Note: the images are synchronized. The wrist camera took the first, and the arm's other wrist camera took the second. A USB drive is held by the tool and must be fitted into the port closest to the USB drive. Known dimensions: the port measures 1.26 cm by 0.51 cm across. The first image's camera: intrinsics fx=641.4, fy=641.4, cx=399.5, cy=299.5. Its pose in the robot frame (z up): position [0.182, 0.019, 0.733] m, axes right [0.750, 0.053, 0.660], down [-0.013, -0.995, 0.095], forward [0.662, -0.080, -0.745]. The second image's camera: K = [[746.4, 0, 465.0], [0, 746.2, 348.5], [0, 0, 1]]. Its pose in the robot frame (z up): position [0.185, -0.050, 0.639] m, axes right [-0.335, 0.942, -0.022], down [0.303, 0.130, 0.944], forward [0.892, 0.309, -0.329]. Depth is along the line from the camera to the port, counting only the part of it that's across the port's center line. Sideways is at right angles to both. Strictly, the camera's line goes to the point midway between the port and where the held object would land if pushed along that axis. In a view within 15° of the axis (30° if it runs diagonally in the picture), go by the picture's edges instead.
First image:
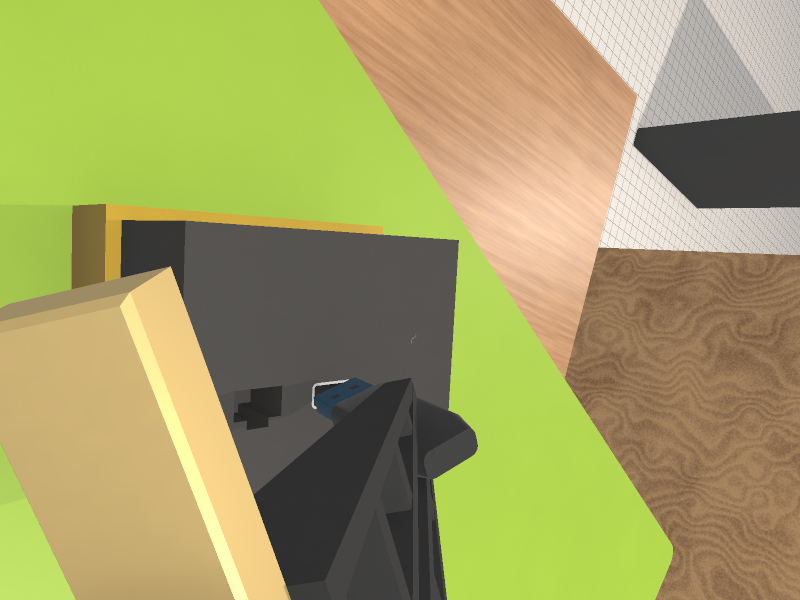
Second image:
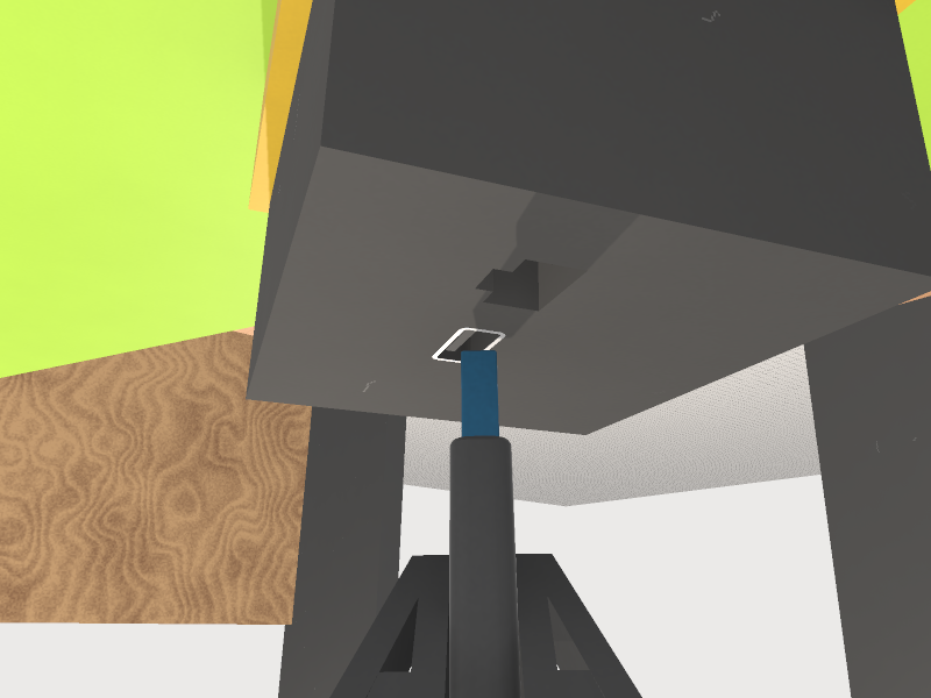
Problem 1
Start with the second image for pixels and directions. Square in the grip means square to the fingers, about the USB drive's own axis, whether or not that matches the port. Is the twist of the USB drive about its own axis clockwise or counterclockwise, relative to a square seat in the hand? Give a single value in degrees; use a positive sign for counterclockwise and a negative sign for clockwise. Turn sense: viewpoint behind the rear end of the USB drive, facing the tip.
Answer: -1

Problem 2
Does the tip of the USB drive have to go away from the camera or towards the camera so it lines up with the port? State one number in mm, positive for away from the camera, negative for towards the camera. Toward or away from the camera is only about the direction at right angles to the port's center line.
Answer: 2

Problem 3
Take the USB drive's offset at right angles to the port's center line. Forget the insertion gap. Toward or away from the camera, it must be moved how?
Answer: Away from the camera

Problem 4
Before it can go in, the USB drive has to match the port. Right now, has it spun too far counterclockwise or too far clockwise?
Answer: counterclockwise

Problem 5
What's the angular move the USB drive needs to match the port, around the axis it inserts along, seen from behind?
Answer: 20 degrees clockwise

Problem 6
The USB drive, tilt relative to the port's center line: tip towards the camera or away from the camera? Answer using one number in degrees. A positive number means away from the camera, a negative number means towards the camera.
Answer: 8

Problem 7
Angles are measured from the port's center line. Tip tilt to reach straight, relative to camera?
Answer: 8° toward the camera.

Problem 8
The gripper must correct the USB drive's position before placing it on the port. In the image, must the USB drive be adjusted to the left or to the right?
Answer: To the left

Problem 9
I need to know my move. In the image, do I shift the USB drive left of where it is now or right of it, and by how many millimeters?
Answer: Left of it, 2 mm
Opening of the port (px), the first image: (335, 393)
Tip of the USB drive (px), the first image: (336, 394)
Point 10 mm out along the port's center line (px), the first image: (359, 402)
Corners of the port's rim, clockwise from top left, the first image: (314, 386), (355, 381), (354, 400), (313, 406)
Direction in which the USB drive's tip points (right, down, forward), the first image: [-0.54, -0.11, 0.83]
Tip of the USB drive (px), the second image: (478, 370)
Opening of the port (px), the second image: (467, 346)
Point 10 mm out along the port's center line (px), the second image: (465, 417)
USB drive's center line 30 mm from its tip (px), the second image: (482, 607)
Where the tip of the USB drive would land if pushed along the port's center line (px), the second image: (479, 341)
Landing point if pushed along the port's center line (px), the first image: (327, 391)
